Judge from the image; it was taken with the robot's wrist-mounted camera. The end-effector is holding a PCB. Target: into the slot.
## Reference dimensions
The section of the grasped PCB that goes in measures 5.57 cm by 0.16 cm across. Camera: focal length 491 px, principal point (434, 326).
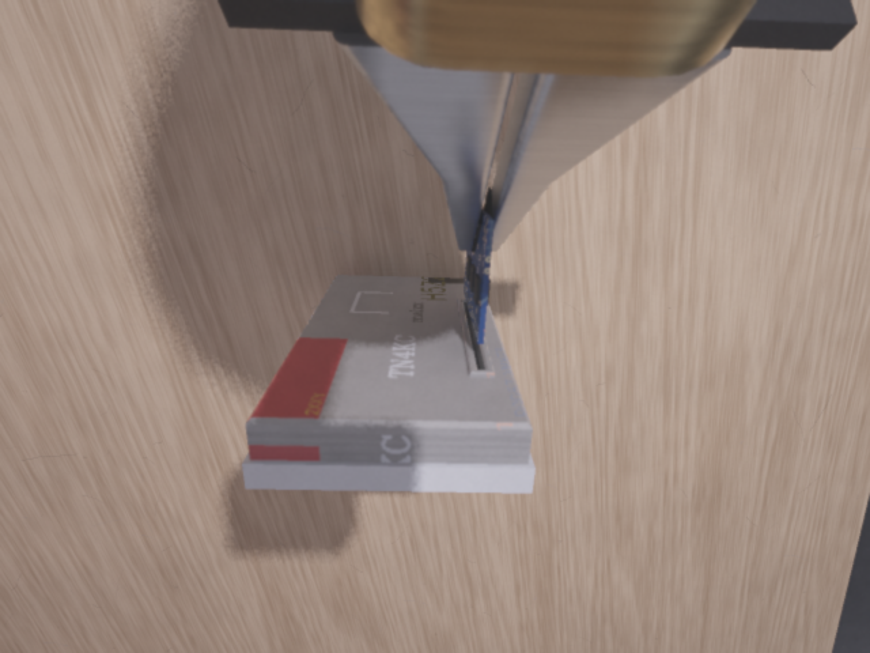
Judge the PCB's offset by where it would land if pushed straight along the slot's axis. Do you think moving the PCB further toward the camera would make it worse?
No
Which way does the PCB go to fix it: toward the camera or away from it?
Toward the camera, 6.3 mm.
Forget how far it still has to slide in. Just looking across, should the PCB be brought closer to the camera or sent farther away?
closer
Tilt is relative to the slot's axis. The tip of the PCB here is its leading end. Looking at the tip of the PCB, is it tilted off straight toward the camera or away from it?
Toward
